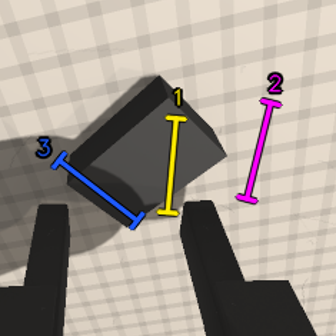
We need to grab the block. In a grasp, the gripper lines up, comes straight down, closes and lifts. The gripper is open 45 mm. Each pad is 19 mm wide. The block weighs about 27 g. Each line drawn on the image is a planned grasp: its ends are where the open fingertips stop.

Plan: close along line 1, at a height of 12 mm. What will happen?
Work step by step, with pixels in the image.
Open fingertips: (176, 118) and (167, 212)
Way in: a finger hits the block at (154, 109).
Answer: A finger hits the block on the way in.
